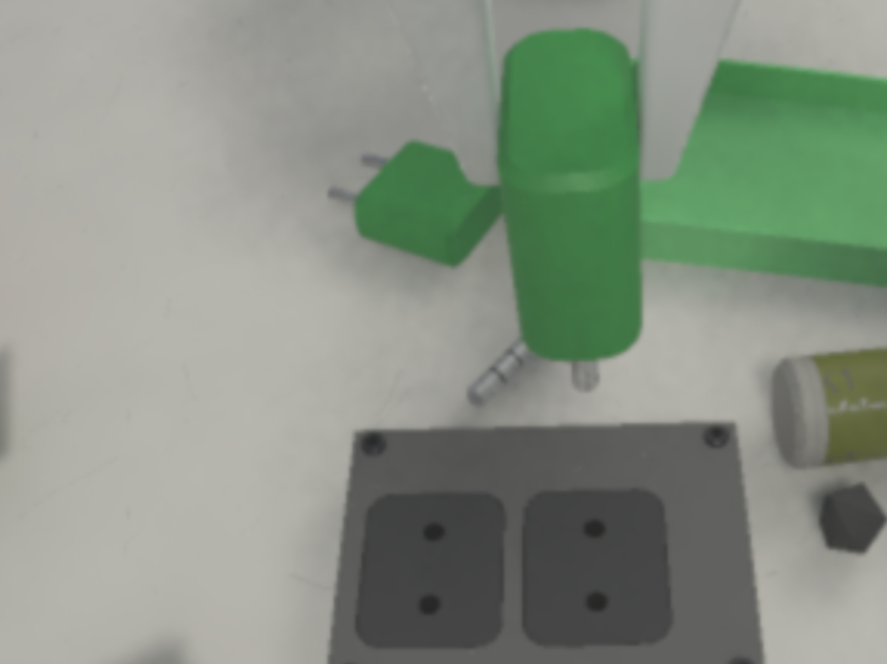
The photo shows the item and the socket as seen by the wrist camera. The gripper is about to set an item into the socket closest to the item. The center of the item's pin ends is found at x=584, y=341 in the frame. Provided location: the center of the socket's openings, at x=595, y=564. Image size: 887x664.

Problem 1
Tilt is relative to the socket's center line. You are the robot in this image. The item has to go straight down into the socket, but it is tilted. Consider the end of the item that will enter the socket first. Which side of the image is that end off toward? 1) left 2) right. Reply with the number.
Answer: 2
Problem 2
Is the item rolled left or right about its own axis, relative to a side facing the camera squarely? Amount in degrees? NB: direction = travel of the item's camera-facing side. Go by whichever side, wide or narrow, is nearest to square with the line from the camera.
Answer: left, 1.8 deg
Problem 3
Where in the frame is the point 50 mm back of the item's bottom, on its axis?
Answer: x=566, y=101
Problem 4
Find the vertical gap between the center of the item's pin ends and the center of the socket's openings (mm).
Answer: 74 mm
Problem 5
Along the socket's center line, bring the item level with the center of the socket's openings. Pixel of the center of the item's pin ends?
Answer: x=589, y=562
